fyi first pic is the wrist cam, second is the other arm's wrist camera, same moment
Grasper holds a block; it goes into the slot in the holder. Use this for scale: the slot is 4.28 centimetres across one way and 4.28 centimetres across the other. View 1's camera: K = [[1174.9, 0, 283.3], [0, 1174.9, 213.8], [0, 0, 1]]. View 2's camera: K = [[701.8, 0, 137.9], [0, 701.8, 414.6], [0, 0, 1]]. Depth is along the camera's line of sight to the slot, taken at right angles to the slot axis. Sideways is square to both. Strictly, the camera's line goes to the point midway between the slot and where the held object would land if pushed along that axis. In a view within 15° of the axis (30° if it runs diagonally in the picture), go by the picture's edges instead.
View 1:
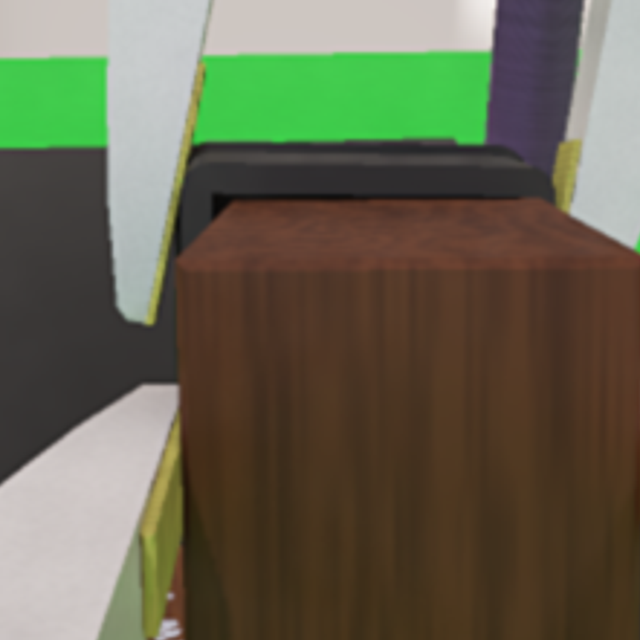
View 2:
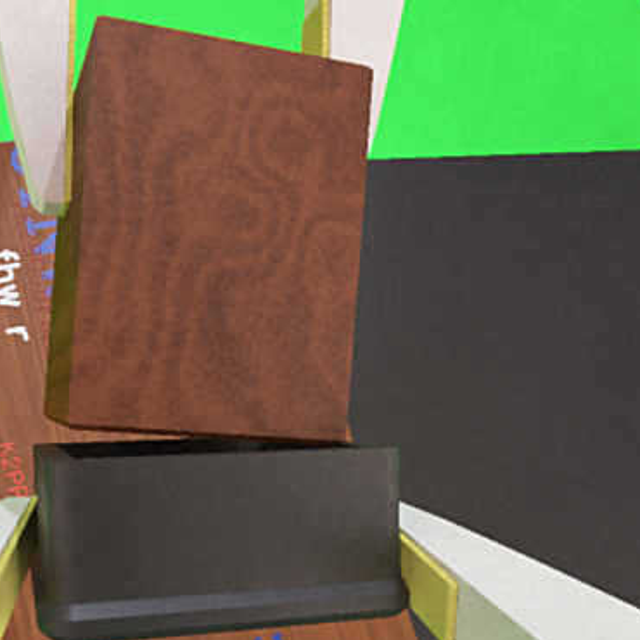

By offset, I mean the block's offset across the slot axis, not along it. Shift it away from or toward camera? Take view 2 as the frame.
Away
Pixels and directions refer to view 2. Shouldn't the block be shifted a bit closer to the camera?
No
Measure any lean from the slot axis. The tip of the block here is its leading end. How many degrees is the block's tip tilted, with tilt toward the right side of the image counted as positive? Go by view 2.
-6°
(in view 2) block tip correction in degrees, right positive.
6
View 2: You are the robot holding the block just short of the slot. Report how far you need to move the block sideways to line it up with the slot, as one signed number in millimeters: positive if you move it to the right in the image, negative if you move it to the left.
+2.3 mm
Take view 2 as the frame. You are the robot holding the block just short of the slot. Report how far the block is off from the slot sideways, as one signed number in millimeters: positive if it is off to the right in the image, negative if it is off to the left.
-2.3 mm
